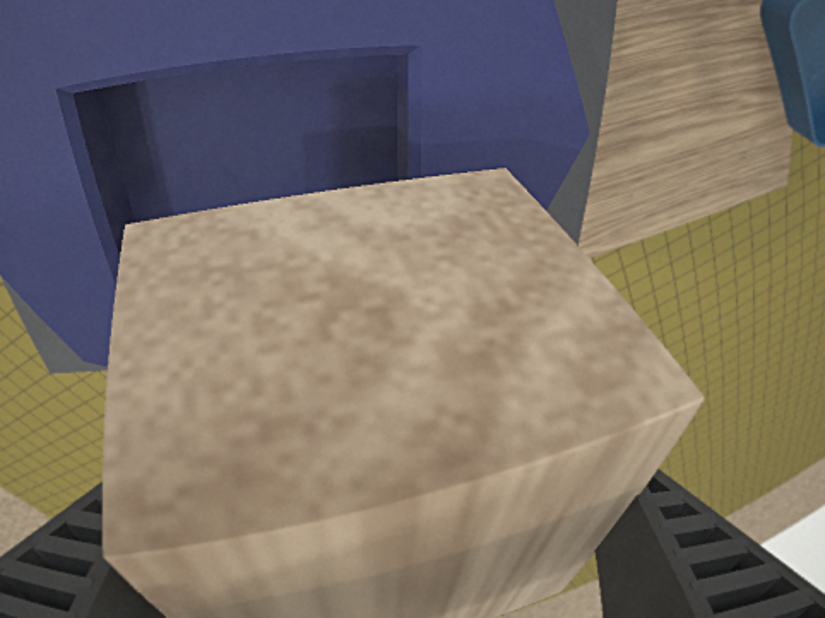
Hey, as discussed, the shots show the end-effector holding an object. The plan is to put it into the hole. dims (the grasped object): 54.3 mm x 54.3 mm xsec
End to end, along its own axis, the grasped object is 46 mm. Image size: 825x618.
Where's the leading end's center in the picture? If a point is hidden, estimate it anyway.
x=332, y=333

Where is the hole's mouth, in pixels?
x=253, y=223

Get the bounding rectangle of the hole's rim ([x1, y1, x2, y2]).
[68, 57, 410, 348]

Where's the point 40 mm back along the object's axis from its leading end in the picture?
x=408, y=554

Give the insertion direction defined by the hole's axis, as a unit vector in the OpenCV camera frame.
[-0.14, -0.60, 0.79]

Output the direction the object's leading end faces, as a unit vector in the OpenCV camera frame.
[-0.30, -0.61, 0.73]

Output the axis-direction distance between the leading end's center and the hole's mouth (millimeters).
19 mm

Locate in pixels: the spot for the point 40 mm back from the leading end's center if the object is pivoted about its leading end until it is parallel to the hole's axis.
x=355, y=559

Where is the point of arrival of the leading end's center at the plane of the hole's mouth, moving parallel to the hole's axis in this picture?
x=327, y=265

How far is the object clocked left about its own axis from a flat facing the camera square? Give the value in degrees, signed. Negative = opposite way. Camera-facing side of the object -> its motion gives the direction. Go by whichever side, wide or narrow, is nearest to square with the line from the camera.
-10

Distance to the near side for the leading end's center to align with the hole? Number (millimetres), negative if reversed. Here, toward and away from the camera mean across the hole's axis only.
+9

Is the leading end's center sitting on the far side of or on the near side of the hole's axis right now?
far side

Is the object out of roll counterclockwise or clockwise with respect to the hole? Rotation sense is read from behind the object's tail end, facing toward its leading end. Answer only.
clockwise

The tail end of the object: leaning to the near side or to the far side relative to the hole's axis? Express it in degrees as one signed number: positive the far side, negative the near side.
+2

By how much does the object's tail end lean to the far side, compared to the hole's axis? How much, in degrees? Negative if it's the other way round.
+2

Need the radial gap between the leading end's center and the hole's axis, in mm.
17 mm
